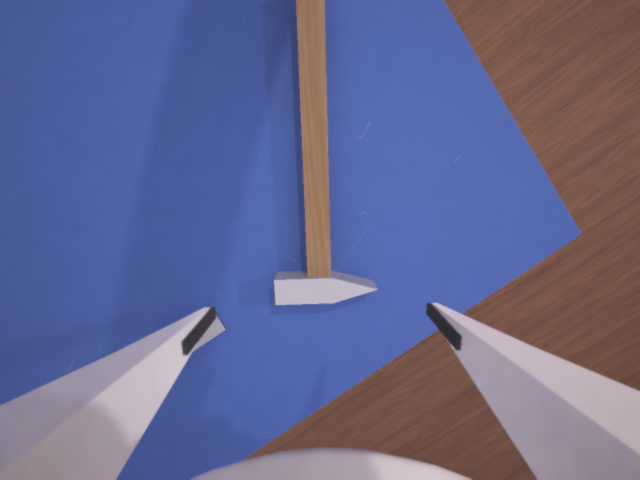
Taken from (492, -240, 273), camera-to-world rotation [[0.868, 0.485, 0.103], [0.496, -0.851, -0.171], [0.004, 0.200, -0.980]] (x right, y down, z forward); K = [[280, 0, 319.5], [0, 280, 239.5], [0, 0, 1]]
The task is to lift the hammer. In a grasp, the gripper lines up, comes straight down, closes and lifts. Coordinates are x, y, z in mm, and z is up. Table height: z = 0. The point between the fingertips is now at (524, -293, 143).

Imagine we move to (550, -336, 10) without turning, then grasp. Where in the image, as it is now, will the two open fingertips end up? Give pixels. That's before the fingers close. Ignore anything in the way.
(269, 298) and (374, 296)

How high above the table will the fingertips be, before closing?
10 mm

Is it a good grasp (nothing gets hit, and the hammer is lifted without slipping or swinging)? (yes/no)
no
